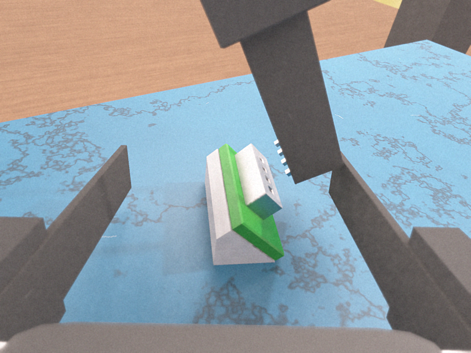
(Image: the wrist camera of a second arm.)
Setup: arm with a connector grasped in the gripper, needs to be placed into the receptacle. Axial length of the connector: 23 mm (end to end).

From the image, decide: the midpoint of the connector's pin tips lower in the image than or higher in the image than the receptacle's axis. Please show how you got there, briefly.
Leading end at (280, 158), receptacle at (265, 173)
Gap along the axis ≈ 10.2 mm
Pushed straight in, it lands at (264, 169)
Its miss has a component of 4.5 px toward the top of the picture
Scale that way ≈ 1.98 px/mm
Offset = 4.5 / 1.98 = 2.3 mm
Final answer: Higher
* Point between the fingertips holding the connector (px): (307, 151)
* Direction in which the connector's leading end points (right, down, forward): [-0.80, 0.52, 0.30]
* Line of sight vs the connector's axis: 81°
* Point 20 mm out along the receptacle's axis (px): (299, 151)
